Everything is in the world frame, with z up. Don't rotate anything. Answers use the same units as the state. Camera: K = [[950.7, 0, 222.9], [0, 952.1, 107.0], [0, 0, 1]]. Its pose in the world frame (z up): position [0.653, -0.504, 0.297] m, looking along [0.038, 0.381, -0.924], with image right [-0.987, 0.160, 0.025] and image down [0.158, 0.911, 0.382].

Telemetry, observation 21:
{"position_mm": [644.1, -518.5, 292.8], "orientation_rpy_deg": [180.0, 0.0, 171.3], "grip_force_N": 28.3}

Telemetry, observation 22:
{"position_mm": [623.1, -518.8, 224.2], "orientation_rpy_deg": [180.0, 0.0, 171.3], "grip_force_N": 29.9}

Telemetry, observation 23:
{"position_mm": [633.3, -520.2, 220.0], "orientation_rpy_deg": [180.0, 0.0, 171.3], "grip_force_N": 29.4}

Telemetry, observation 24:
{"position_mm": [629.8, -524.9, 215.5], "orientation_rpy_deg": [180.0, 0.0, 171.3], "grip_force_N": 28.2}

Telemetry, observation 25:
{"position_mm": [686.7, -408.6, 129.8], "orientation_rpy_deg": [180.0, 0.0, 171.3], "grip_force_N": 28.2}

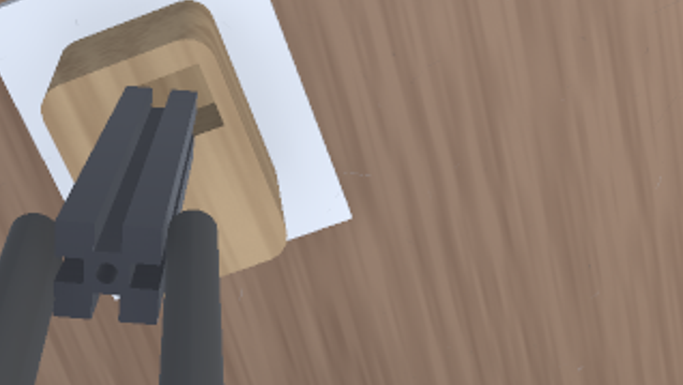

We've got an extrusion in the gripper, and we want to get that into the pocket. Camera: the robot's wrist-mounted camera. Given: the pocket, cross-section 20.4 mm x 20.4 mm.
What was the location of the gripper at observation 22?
[623.1, -518.8, 224.2]
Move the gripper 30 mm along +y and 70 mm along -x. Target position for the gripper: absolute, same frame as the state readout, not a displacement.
[616.7, -378.6, 129.8]
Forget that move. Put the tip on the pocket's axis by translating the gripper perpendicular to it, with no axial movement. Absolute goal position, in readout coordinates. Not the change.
[681.0, -411.0, 129.8]
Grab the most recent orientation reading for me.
[180.0, 0.0, 171.3]
